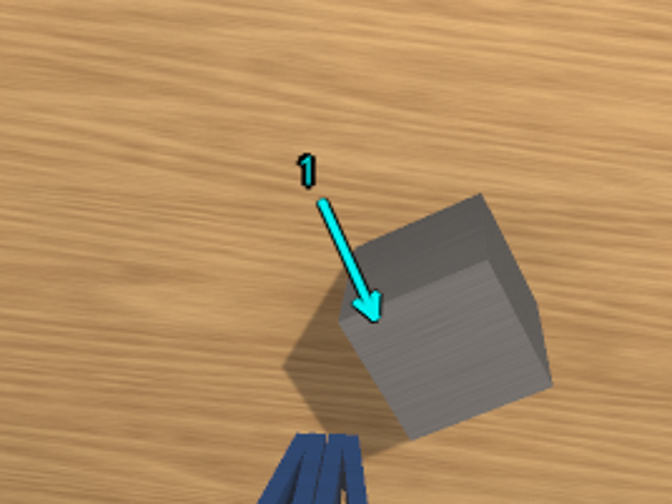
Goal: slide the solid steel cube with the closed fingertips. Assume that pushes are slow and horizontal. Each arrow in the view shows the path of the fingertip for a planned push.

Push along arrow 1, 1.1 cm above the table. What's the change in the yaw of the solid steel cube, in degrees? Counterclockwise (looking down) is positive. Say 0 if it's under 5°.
34
